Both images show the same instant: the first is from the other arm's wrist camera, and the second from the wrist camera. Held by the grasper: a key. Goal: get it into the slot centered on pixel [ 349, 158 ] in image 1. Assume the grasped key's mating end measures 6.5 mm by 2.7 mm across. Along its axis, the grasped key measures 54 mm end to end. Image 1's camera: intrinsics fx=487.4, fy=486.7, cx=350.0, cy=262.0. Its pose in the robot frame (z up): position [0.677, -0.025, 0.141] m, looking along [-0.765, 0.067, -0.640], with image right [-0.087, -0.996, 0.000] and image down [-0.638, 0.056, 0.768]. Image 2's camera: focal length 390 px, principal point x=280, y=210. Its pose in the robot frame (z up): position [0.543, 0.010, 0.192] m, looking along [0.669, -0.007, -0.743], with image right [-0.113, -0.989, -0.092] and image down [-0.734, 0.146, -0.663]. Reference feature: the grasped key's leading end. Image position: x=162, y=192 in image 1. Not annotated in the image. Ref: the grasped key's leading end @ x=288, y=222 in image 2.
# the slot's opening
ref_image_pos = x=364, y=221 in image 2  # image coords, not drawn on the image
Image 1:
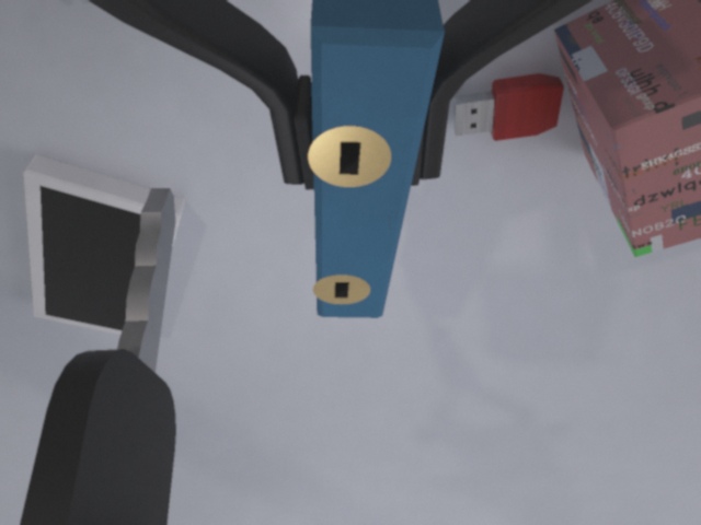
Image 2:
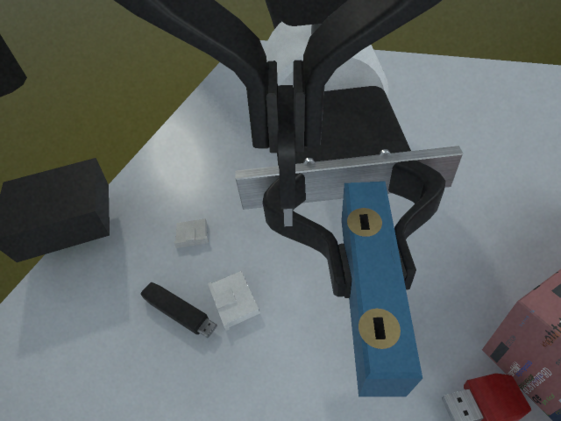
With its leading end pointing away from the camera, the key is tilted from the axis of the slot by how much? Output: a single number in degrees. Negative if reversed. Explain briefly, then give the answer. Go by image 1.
If it were straight, the key would be seen about 51° from end-on
It's seen about 55° from end-on
Its back end leans 55 - 51 = 4° away from the camera, so its leading end points toward the camera
=> -4
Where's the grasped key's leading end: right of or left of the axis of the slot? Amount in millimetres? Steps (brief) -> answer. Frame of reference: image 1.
Leading end at x=162, y=192, slot at x=349, y=158
Gap along the axis ≈ 5.4 mm
Pushed straight in, it lands at x=170, y=165
Its miss has a component of 177.2 px left
Scale that way ≈ 6.76 px/mm
Offset = 177.2 / 6.76 = 26.2 mm
=> Left, 26.2 mm
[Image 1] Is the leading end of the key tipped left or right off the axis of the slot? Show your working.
Leading end at x=162, y=192
30 mm back along its center line: x=130, y=399
If it were straight, that would be at x=106, y=392
The difference has a component of 20.9 px right
At about 9.37 px/mm, that's 20.9 / 9.37 = 2.2 mm
Its back end leans asin(2.2 / 30) = 4° that way, so its leading end points left
=> Left
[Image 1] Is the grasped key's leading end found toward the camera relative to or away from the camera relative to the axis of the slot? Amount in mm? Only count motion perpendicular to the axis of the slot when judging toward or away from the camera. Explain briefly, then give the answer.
Image 1: leading end at x=162, y=192, slot at x=349, y=158
Image 2: leading end at x=288, y=222, slot at x=364, y=221
Let g be the gap along the axis, d the offset away from image 1's camera, and s the offset to the right in image 1
s ≈ -26.2 mm
In image 1 it looks 4.6 mm out along the axis: 0.7 g + 0.7 d + 0.18 s = 4.6
In image 2 it looks -4.4 mm out along the axis: 0.57 g - 0.82 d + 0.03 s = -4.4
Solving: g = 5.3 mm, d = 8.1 mm
=> Away, 8.1 mm
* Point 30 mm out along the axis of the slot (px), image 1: x=350, y=342
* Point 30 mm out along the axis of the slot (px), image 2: x=373, y=165
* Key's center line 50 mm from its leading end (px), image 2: x=286, y=122
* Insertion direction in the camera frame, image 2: [0.08, 0.58, 0.81]
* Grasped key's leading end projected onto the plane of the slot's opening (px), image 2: x=289, y=230
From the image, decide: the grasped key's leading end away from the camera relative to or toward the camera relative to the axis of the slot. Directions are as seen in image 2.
Toward
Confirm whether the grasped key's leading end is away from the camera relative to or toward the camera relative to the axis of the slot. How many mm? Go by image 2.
Toward, 4.7 mm
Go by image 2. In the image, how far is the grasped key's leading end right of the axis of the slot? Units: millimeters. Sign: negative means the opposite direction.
-27.0
